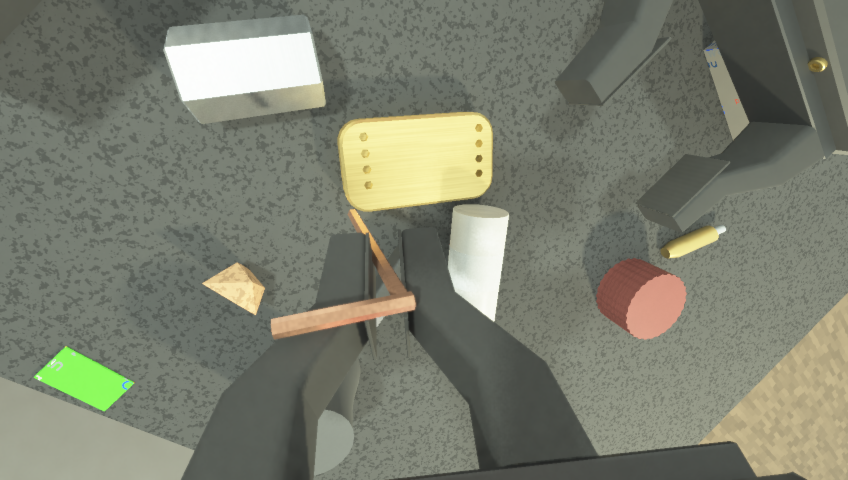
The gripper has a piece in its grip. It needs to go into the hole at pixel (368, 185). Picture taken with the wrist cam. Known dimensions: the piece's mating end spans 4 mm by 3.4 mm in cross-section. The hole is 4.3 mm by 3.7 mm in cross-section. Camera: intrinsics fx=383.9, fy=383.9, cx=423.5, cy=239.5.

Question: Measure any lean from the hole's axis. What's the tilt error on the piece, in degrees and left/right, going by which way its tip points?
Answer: 2° left
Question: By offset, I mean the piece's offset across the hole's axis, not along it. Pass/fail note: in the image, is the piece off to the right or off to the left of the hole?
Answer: Off to the left
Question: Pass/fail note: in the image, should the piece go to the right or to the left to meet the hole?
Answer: To the right
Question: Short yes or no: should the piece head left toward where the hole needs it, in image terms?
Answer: No
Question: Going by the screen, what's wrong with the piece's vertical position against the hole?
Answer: It's low
